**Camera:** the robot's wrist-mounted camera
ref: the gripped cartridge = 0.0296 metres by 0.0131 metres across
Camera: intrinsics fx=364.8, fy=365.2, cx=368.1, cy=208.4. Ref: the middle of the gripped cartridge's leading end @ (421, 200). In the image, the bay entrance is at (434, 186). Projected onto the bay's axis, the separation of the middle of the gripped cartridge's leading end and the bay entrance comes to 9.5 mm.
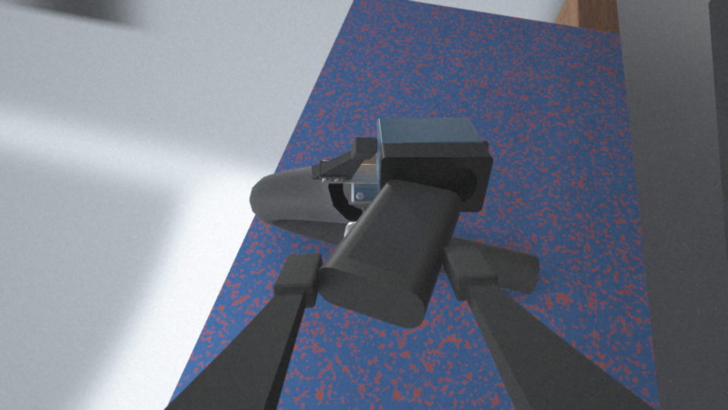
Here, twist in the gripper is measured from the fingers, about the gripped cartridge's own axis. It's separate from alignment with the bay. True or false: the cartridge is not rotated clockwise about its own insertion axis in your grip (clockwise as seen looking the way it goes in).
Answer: False
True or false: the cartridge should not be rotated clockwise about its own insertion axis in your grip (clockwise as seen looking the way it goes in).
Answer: True
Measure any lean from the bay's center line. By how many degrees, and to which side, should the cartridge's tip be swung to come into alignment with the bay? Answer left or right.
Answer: 20 degrees, left
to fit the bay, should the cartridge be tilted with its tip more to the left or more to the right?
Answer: left
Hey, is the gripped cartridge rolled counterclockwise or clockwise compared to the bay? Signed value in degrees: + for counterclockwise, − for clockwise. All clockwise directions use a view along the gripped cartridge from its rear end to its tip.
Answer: -1
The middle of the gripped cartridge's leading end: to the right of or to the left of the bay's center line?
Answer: Left
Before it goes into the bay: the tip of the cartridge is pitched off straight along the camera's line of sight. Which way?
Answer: Away from the lens
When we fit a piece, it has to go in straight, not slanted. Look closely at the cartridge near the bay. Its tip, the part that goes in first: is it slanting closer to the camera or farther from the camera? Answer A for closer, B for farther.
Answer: B
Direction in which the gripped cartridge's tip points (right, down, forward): [0.37, -0.48, 0.80]
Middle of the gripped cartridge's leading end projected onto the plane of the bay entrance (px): (417, 186)
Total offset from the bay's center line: 0.006 m
